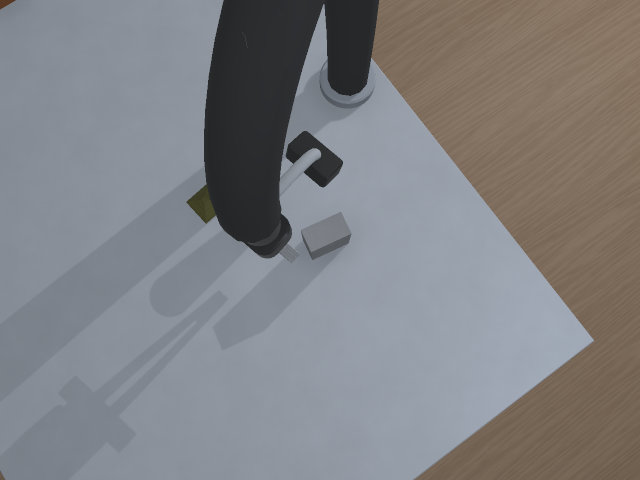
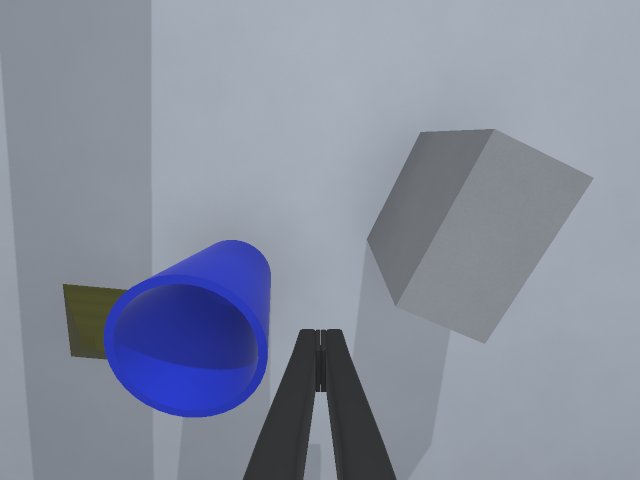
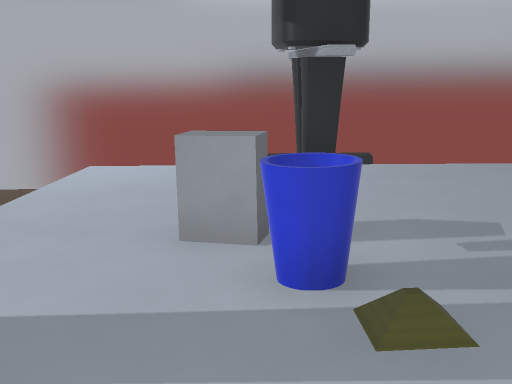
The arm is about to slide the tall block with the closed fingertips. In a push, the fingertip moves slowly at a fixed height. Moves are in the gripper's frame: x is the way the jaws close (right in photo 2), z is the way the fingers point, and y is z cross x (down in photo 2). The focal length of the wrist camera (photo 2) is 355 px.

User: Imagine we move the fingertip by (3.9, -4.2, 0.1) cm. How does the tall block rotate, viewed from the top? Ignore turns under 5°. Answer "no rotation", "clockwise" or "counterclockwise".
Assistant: no rotation

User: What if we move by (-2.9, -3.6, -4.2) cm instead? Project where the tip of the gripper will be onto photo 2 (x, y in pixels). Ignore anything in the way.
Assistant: (221, 330)

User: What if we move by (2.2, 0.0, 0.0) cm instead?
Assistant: (372, 350)

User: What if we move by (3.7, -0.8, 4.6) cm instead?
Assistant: (387, 288)

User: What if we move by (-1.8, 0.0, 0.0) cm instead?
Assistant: (279, 349)

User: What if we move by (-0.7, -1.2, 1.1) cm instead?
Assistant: (305, 313)

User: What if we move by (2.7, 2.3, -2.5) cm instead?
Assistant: (390, 437)
